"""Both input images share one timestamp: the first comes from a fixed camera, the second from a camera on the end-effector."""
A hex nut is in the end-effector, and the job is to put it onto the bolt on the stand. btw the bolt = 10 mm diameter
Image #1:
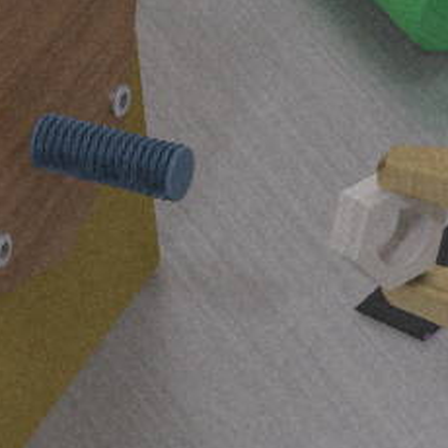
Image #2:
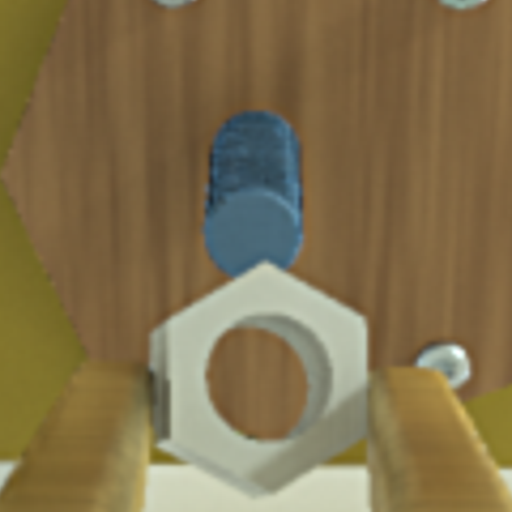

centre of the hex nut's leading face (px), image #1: (372, 220)
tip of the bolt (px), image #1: (182, 174)
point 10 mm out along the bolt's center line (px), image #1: (236, 187)
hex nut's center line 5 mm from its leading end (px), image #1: (390, 230)
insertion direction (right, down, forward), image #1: [-0.93, -0.24, 0.26]
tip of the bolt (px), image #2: (253, 237)
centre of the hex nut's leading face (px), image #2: (248, 387)
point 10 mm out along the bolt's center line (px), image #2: (251, 275)
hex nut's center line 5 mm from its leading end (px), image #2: (260, 381)
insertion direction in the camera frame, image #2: [0.02, -0.44, 0.90]
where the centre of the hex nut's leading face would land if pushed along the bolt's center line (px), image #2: (252, 238)
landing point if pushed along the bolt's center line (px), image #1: (182, 174)
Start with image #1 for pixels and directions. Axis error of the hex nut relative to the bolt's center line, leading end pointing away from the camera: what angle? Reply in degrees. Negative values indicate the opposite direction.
31
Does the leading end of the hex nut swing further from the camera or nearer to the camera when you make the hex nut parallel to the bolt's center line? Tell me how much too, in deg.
31 degrees nearer
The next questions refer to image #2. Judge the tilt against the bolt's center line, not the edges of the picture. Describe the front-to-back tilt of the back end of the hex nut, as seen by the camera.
Leaning toward the camera
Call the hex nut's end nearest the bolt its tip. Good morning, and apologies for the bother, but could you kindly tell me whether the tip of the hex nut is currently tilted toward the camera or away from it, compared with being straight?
Away
